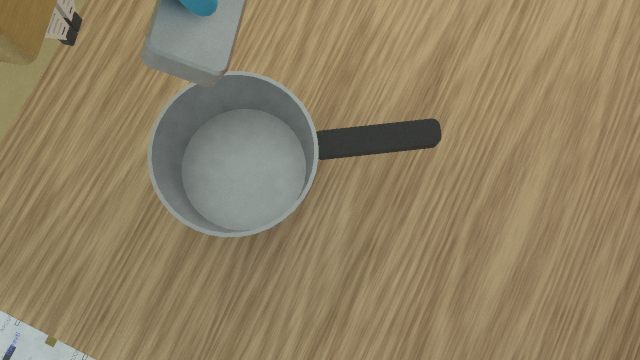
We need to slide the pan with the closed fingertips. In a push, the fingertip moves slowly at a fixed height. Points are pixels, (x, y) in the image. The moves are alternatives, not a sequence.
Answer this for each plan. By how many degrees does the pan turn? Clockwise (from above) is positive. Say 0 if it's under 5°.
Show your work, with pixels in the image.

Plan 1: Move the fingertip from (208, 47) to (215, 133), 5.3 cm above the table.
Center of mass: (246, 162)
Looking along the push, its line passes 2.2 cm right of the center of mass.
Pushing on the right turns it counterclockwise.
Answer: -17

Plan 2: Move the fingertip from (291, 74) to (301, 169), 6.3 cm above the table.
Center of mass: (246, 162)
Looking along the push, its line passes 4.8 cm left of the center of mass.
Pushing on the left turns it clockwise.
Answer: 37
